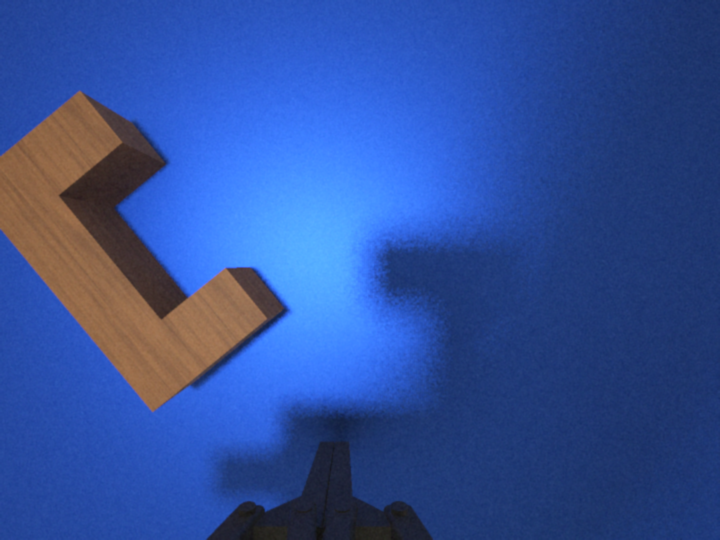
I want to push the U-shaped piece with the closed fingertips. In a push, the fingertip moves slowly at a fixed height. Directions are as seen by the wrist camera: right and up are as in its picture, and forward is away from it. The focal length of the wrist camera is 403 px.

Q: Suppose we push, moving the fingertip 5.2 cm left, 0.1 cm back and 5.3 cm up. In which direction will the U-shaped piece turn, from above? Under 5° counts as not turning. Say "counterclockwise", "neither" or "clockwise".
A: neither

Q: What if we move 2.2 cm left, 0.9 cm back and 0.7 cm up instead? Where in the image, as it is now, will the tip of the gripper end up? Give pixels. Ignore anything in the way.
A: (270, 450)

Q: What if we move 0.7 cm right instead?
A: (352, 459)

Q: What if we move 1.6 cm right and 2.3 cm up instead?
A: (376, 398)
